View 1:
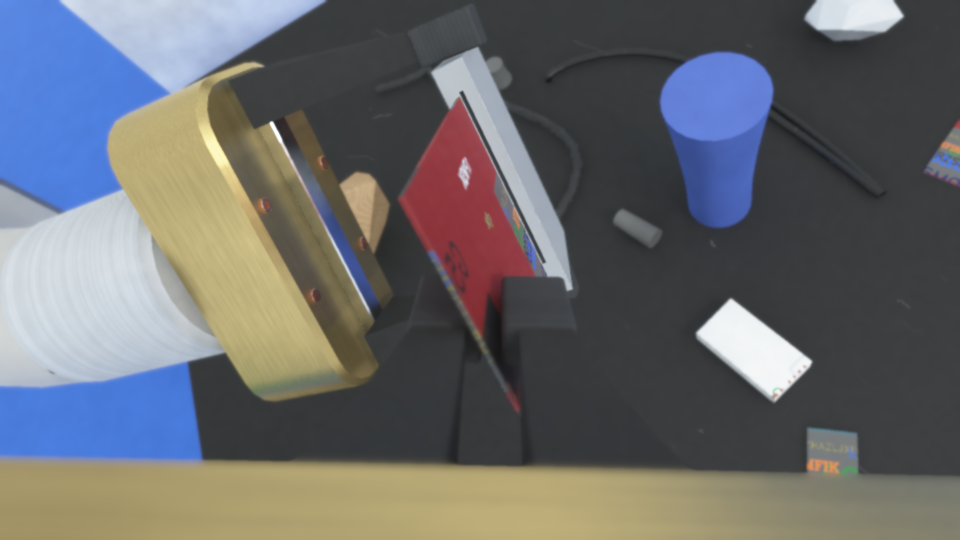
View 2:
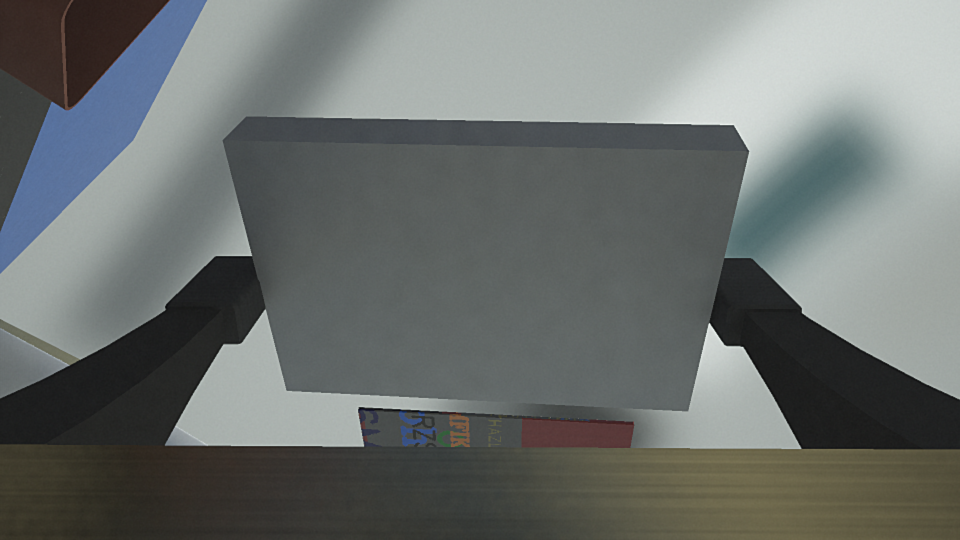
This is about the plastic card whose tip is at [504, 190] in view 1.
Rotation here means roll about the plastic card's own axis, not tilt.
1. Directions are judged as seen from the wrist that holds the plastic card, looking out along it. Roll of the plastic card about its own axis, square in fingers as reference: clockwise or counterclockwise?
counterclockwise
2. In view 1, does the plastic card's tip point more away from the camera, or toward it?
away
